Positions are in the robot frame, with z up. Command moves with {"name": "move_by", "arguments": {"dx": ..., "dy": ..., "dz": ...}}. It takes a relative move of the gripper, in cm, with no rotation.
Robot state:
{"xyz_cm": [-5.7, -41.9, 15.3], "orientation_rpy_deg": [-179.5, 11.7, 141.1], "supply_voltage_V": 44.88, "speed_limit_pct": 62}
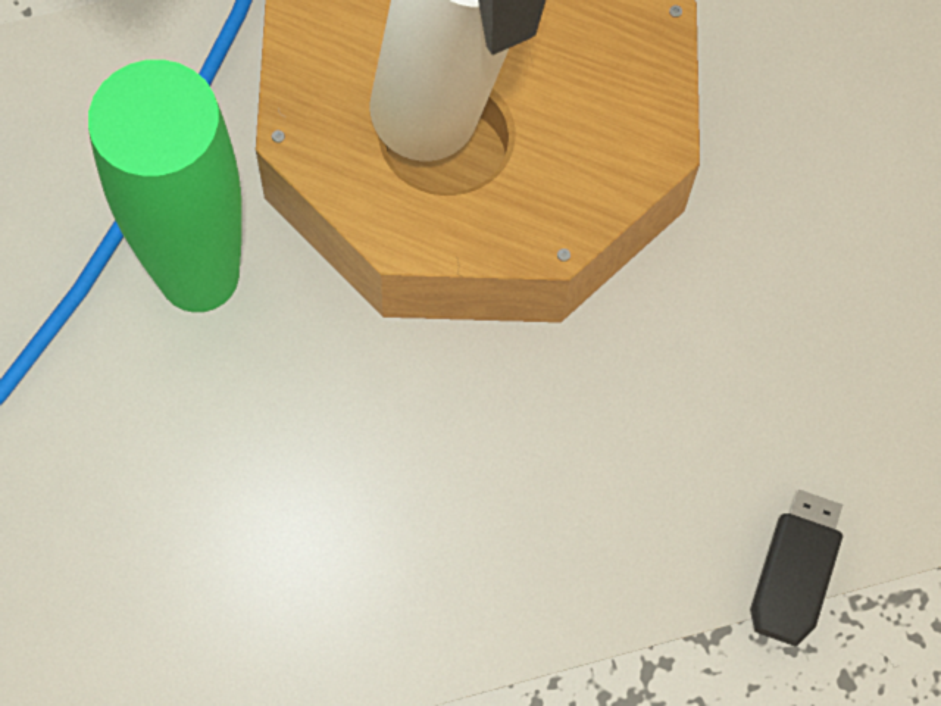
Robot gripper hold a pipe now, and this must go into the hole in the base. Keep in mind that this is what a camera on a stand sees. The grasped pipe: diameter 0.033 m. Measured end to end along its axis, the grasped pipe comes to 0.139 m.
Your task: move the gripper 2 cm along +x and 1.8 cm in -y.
{"name": "move_by", "arguments": {"dx": 2.0, "dy": -1.8, "dz": 0.0}}
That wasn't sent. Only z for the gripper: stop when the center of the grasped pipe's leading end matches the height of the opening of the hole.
{"name": "move_by", "arguments": {"dx": 0.0, "dy": 0.0, "dz": -0.5}}
